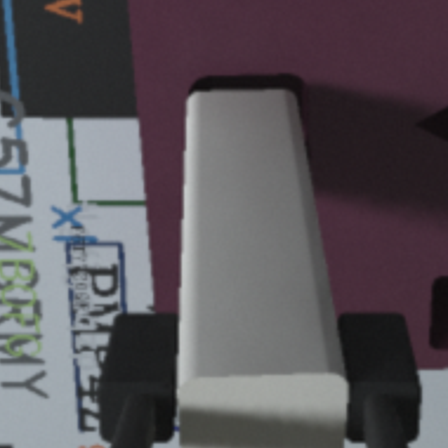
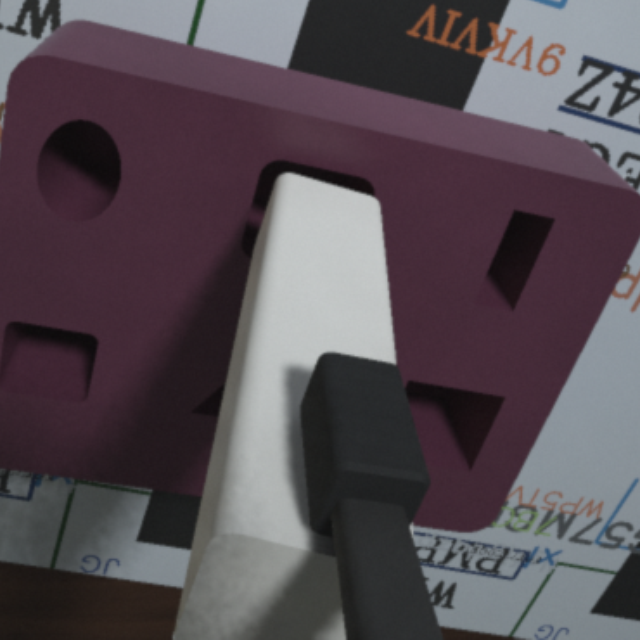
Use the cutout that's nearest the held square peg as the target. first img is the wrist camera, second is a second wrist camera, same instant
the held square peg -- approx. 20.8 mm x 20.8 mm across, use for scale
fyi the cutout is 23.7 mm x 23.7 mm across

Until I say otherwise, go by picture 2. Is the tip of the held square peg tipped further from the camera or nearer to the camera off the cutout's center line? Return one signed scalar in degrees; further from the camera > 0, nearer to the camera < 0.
0
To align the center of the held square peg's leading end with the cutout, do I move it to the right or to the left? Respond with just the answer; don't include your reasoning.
Left
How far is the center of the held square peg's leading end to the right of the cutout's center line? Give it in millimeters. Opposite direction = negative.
1.5
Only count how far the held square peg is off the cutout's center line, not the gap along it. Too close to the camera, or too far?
Too close.
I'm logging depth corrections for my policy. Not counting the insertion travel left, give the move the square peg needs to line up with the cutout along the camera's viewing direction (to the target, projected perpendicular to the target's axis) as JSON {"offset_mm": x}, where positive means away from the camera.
{"offset_mm": 1.0}
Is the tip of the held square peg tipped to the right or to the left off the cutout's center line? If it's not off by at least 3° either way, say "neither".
Right
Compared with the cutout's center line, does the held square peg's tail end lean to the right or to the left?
Left
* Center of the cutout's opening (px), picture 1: [249, 129]
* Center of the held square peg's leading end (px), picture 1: [242, 137]
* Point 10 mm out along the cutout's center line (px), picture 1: [249, 152]
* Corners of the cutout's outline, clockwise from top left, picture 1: [187, 76], [308, 72], [309, 180], [193, 183]
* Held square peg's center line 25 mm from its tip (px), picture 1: [247, 214]
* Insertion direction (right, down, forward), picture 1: [-0.01, -0.37, 0.93]
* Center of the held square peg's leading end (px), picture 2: [315, 229]
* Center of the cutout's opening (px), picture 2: [307, 219]
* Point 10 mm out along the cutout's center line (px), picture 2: [310, 246]
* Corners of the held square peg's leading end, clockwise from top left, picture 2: [279, 169], [384, 200], [349, 285], [250, 257]
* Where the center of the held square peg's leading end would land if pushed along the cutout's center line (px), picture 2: [314, 214]
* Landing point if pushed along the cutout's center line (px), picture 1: [242, 125]
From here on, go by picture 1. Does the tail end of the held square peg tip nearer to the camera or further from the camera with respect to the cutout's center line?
Further
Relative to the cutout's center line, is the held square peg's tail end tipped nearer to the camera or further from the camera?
Further
